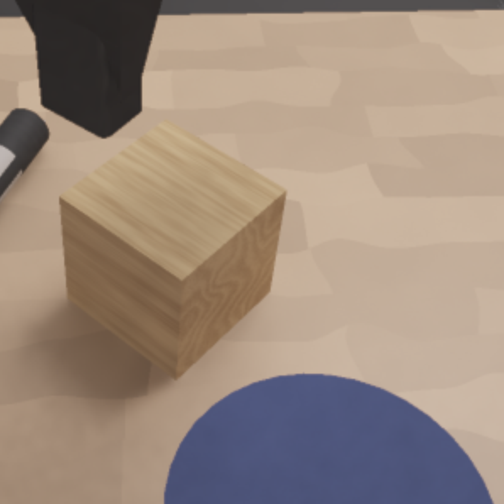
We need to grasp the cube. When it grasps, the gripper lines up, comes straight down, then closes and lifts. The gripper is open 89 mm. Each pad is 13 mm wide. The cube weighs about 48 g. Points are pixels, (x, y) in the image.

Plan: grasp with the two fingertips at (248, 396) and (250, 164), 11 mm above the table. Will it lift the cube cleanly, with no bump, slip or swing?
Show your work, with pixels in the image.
Way in: clear.
The fingers overlap it by 32 mm from their tips.
They meet a corner or a slope.
That's too steep for friction to hold.
Answer: No
